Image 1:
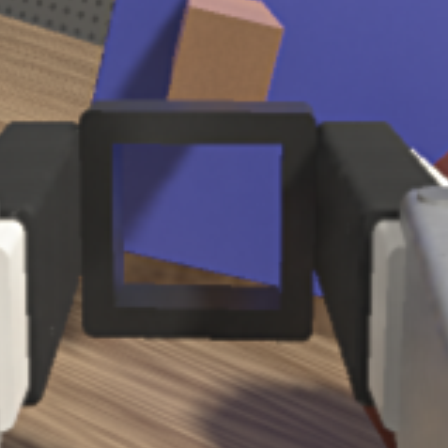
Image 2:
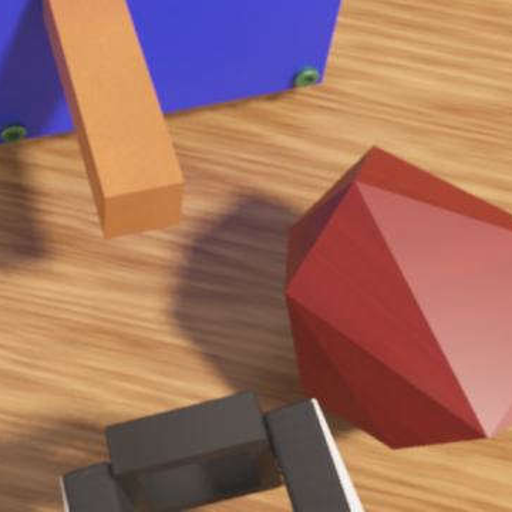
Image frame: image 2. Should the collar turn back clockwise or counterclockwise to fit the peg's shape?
clockwise
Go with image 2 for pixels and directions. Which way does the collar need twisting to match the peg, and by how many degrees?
Clockwise, 14°
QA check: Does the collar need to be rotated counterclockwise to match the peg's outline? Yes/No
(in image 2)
No
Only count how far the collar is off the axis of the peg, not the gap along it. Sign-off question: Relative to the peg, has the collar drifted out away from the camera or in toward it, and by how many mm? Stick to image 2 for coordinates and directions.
Out away from the camera, 13 mm
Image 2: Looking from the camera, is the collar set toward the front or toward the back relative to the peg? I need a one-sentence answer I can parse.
It is set toward the back.
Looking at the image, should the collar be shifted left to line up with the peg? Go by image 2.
No
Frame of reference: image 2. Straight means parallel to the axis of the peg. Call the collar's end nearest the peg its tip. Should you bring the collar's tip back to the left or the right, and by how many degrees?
The left, 4°
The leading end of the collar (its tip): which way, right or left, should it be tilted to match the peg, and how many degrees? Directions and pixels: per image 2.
Left, 4°
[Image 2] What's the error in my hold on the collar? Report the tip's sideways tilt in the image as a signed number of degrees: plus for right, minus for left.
4°
